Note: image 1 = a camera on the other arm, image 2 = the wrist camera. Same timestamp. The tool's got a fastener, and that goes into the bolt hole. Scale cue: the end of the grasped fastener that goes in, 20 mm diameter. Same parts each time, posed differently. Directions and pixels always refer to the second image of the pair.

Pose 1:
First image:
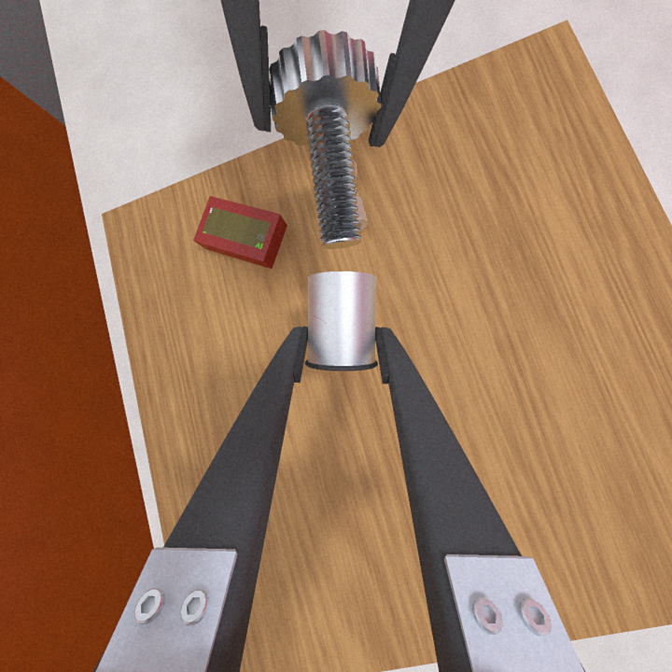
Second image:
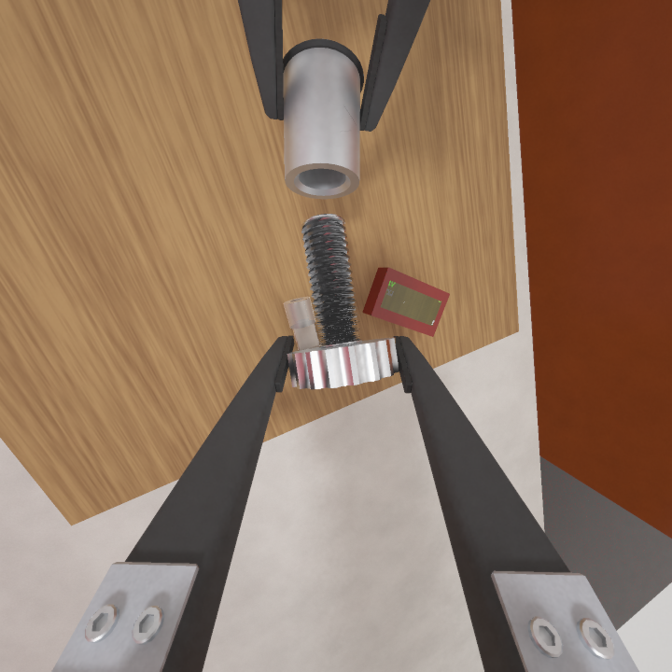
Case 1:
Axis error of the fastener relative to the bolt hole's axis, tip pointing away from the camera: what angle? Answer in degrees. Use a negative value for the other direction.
6
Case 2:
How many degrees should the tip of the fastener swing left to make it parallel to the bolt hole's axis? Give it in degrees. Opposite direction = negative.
-8
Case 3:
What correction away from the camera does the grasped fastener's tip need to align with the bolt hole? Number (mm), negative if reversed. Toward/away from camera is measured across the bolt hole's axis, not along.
-2.1

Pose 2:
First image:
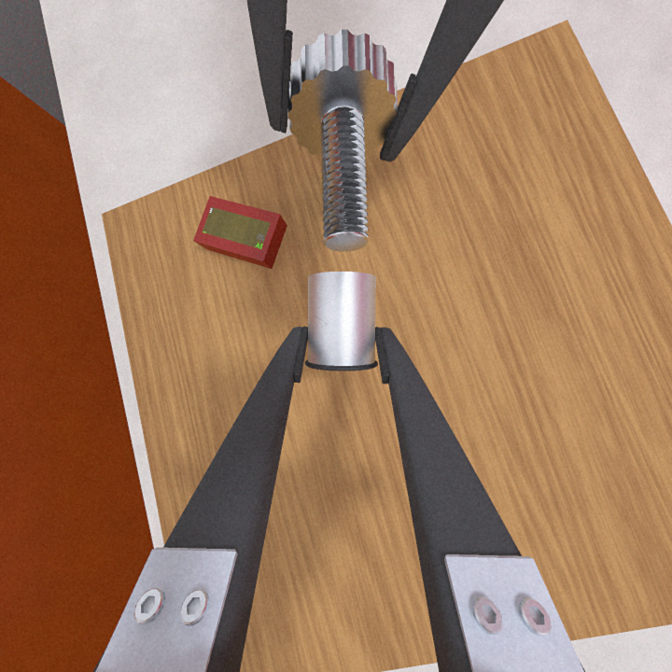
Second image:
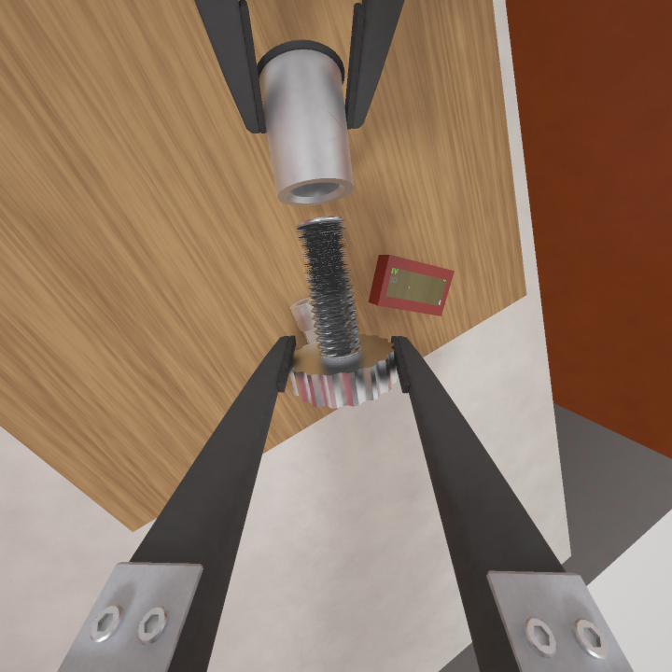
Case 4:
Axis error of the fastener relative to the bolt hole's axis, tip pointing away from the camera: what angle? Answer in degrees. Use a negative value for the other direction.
-6
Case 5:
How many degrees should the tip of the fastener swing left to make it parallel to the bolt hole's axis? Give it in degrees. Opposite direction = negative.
-1
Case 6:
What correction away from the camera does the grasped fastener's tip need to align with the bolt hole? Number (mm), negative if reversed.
10.4

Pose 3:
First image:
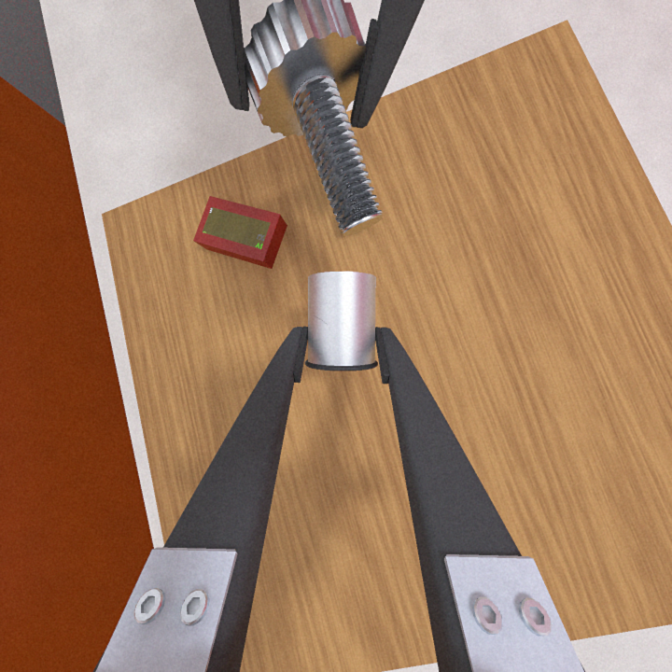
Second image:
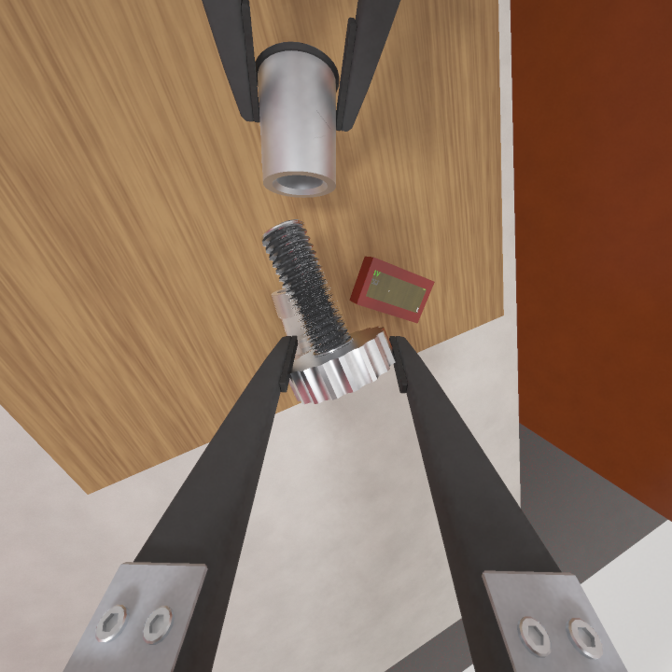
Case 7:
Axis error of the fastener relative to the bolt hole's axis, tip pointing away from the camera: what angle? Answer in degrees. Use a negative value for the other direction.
7
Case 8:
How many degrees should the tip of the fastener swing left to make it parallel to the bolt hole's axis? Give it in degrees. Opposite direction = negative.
-22
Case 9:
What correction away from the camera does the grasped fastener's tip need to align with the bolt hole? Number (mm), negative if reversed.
9.5

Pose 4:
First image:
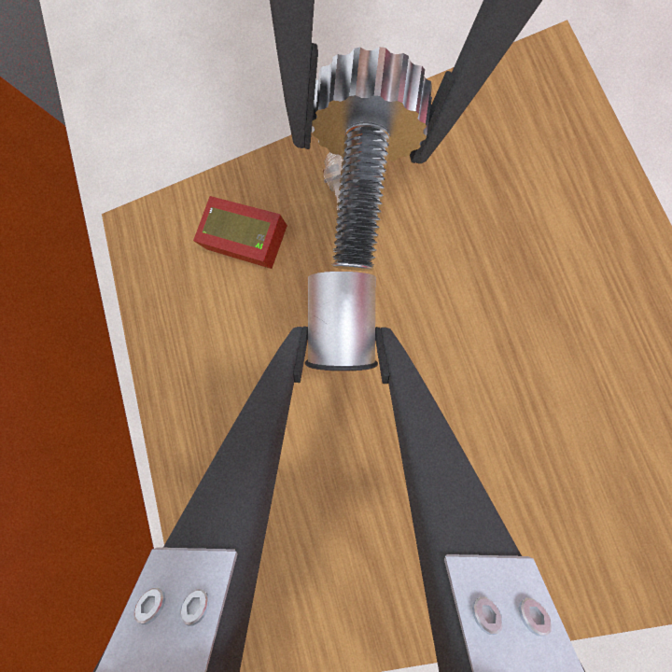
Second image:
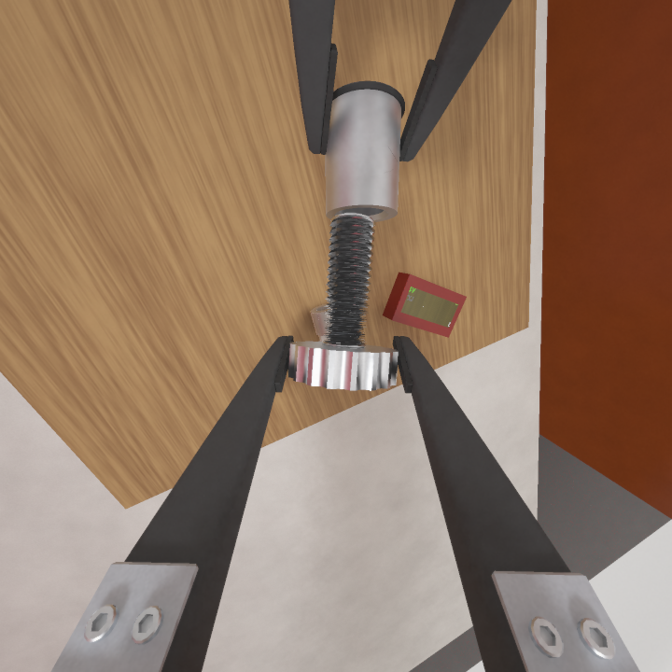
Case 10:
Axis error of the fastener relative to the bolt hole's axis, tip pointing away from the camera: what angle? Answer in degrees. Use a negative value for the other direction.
9
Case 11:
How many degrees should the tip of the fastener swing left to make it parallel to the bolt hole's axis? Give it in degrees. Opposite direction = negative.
4
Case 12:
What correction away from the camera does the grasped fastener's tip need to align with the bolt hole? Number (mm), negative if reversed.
5.2
